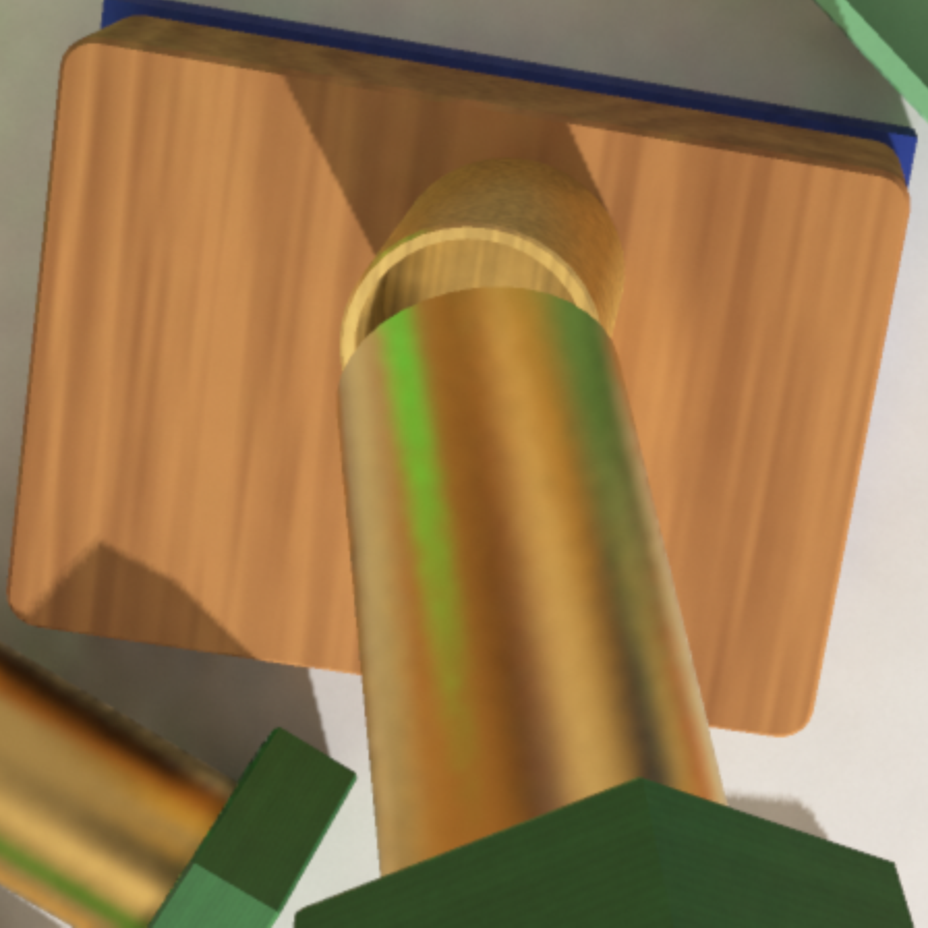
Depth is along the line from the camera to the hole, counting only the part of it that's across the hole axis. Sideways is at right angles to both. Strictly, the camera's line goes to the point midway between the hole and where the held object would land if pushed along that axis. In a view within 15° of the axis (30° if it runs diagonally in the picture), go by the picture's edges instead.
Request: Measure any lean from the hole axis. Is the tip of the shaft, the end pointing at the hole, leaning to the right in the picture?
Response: No
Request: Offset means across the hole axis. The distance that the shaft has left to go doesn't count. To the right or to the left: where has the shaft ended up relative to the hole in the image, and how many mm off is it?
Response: To the right, 1.4 mm
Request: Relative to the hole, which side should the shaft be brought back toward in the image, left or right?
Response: Left
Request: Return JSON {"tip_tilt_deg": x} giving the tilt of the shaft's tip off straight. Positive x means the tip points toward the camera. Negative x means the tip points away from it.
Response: {"tip_tilt_deg": 20}
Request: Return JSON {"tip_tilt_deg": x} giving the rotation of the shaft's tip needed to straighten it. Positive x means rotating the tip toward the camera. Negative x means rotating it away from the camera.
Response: {"tip_tilt_deg": -20}
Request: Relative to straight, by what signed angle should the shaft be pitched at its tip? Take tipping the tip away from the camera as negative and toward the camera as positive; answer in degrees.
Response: -20°
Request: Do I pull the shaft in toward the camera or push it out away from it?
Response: Push it out away from the camera, 10.9 mm.
